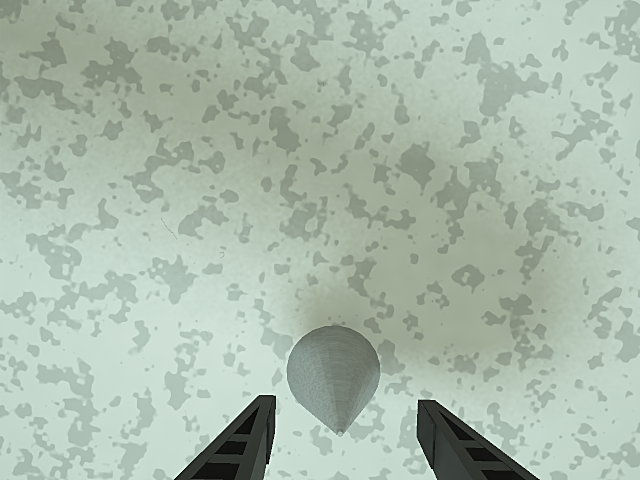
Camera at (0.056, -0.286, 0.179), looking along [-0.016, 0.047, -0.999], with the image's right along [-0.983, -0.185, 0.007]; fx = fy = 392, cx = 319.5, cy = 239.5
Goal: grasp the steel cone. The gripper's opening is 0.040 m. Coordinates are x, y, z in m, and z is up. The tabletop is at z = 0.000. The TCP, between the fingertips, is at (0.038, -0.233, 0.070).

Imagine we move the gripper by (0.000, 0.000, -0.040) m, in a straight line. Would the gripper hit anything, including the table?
No

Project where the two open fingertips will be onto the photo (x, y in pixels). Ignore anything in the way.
(286, 362) and (390, 365)

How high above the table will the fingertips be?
0.031 m
